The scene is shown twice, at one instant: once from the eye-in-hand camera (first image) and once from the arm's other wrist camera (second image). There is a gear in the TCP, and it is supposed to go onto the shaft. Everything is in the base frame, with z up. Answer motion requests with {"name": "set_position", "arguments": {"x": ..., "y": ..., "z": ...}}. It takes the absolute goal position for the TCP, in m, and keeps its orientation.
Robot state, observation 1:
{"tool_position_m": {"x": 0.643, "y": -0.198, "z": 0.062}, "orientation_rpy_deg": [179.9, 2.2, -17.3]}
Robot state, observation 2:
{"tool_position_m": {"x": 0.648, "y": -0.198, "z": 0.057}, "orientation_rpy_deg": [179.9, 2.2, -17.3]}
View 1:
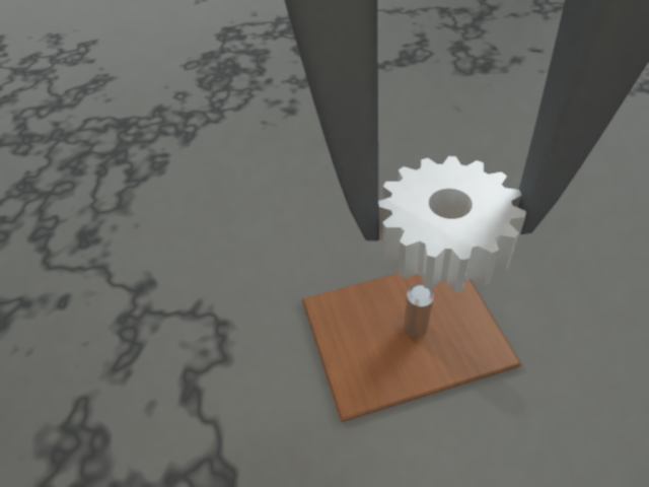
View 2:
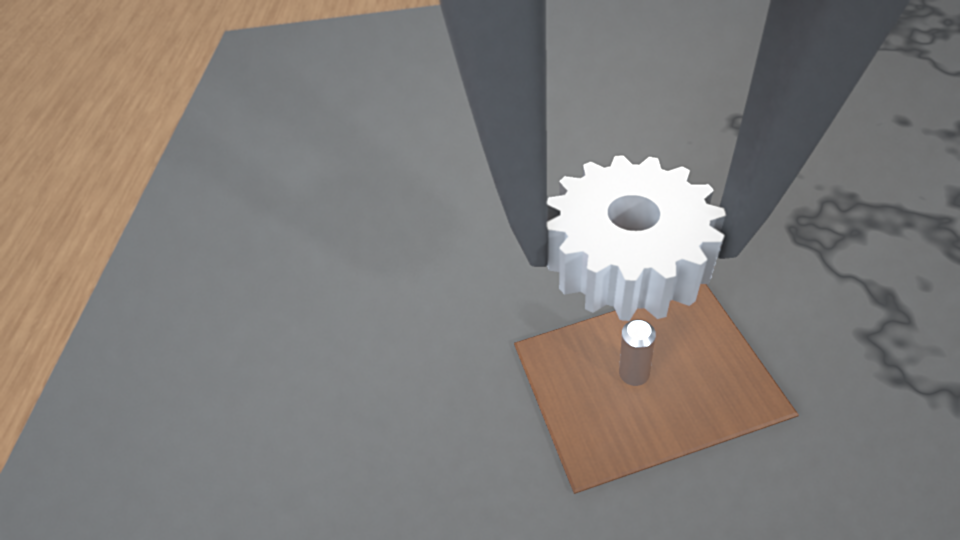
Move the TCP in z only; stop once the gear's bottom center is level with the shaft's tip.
{"name": "set_position", "arguments": {"x": 0.648, "y": -0.198, "z": 0.028}}
